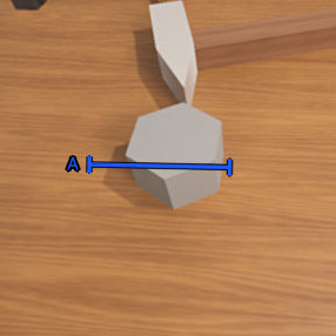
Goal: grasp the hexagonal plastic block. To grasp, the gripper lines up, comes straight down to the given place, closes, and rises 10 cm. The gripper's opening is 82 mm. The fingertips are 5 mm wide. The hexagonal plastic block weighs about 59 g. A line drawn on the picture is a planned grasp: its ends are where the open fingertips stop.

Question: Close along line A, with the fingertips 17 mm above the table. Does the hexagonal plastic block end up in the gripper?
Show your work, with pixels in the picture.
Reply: Open fingertips: [89, 164] and [229, 167]
Way in: clear.
The fingers overlap it by 14 mm from their tips.
Width at the pads: 49 mm
Once gripped, the pads press on it head-on.
Weight: about 59 g
Center of mass: [178, 154], 10 mm horizontally from the middle of where it's gripped
The pads can hold that.
Answer: Yes
